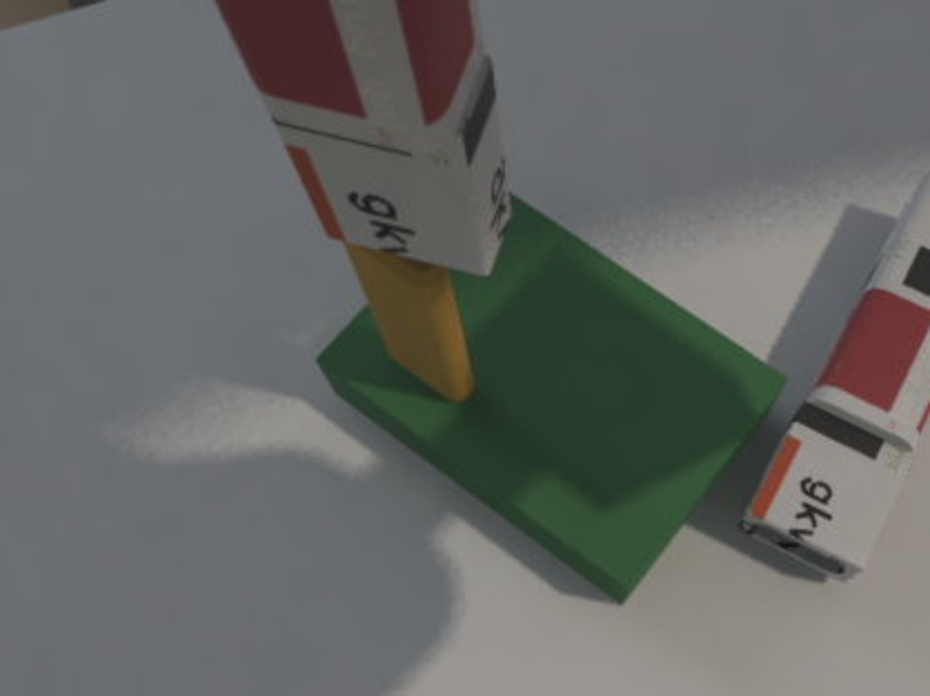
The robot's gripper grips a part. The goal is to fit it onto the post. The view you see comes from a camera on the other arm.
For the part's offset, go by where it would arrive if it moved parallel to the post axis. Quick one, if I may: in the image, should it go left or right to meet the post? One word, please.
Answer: left
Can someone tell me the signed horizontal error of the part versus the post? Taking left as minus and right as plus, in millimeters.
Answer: +4.1 mm
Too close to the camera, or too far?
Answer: Too close.
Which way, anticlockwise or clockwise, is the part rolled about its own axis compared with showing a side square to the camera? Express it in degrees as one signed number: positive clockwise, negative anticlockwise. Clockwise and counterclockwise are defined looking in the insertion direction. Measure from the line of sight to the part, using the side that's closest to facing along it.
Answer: 33
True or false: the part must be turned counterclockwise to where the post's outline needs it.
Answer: False
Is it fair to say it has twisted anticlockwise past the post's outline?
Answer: Yes
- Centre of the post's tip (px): (389, 239)
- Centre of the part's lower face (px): (419, 224)
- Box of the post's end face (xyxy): [345, 207, 433, 271]
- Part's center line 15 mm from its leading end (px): (392, 133)
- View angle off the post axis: 37°
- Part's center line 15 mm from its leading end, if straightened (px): (395, 134)
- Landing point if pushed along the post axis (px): (424, 245)
